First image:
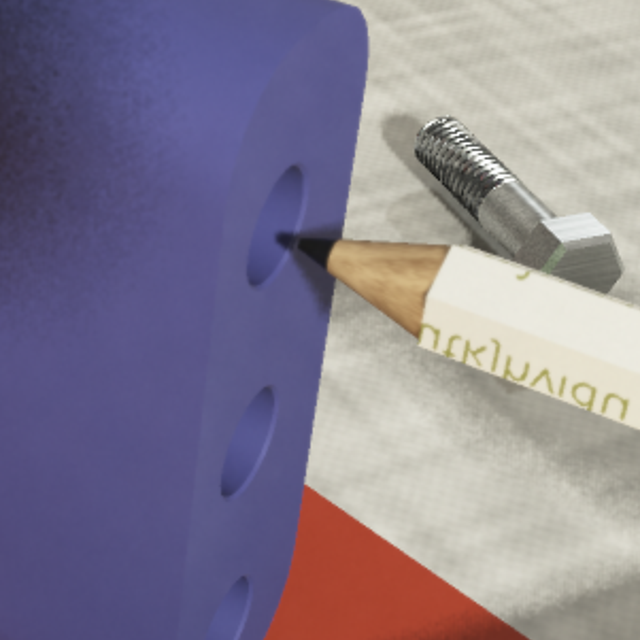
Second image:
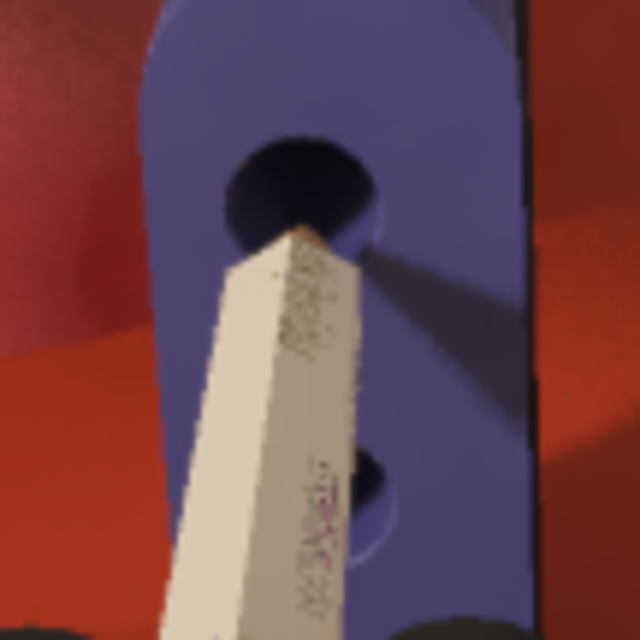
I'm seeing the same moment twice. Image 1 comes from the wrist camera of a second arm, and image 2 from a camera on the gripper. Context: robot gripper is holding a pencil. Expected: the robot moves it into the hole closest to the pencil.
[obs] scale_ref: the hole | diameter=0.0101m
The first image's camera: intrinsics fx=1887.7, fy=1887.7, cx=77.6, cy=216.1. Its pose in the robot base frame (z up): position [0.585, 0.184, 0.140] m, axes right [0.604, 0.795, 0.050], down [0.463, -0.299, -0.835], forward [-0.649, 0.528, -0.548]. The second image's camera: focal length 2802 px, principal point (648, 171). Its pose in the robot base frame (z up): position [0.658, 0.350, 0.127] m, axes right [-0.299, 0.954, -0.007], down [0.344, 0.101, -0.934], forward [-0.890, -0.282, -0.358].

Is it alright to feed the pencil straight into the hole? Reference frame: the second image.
No. Shift the pencil 0.7 mm toward the viewer. Then guide it straight in.
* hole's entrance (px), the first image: (278, 227)
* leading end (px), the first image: (300, 243)
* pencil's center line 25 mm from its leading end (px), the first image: (606, 354)
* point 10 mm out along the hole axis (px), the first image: (394, 269)
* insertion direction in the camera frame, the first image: [-0.85, -0.32, 0.41]
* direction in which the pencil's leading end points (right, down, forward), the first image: [-0.85, -0.32, 0.41]
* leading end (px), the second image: (303, 230)
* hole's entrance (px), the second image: (304, 209)
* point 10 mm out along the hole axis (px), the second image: (296, 267)
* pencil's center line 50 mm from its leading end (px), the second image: (256, 606)
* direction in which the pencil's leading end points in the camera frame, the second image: [-0.07, -0.36, 0.93]
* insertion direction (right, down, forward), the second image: [-0.07, -0.36, 0.93]
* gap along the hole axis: 2.0 mm
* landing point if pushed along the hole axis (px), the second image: (305, 219)
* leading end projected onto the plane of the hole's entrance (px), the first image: (277, 234)
